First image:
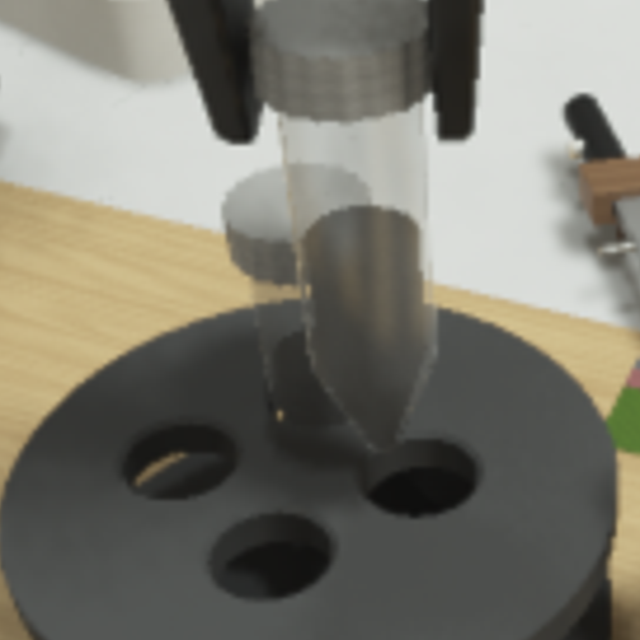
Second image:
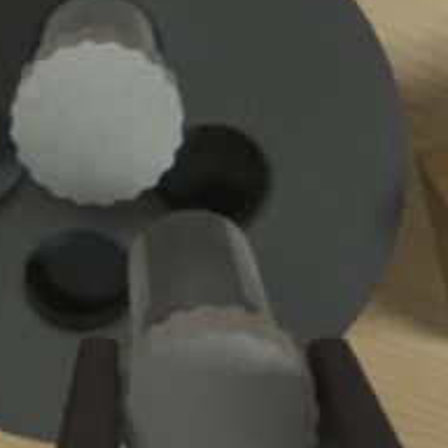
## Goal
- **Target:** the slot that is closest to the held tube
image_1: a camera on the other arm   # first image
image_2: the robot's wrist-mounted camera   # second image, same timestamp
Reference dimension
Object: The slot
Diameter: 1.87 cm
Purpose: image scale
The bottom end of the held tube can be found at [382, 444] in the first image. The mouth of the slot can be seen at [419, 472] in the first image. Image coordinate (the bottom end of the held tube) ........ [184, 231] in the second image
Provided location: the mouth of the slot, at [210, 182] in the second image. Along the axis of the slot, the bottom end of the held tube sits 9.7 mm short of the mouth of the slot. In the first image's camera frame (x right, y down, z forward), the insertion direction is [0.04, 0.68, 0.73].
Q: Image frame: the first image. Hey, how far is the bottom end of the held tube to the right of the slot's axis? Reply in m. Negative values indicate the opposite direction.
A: -0.0052

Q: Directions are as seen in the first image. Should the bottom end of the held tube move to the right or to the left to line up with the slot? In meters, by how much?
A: right, 0.0052 m

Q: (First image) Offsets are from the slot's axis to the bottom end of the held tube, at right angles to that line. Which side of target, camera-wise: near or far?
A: Near.

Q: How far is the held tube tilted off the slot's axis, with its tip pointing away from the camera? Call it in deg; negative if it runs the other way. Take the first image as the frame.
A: -2.4

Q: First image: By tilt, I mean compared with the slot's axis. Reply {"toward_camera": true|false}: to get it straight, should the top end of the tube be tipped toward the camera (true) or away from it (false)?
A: {"toward_camera": true}

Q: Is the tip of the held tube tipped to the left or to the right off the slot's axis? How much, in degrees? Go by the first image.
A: left, 0.7 degrees
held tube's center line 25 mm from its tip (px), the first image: [368, 302]
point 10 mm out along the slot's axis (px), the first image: [414, 423]
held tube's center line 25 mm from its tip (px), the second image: [195, 292]
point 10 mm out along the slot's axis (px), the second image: [214, 205]
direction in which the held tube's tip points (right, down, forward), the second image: [0.00, -0.35, 0.94]
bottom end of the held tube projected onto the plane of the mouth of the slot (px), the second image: [180, 208]
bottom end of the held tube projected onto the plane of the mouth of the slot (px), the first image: [387, 491]

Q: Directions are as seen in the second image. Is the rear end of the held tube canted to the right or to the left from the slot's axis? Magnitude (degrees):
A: right, 0.8 degrees

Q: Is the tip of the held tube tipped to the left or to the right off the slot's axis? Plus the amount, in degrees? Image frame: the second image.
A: left, 0.8 degrees
